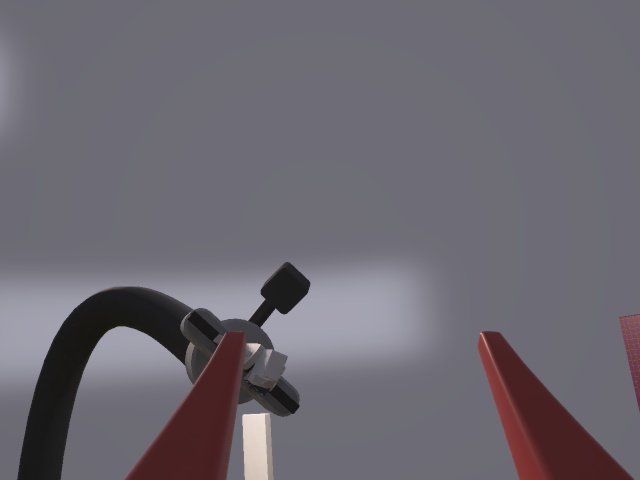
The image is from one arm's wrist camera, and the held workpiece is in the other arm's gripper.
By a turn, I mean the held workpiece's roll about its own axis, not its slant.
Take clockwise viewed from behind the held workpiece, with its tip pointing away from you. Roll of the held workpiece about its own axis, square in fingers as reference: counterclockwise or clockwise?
Clockwise

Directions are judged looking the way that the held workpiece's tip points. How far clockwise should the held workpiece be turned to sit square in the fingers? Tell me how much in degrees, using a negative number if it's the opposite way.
-19
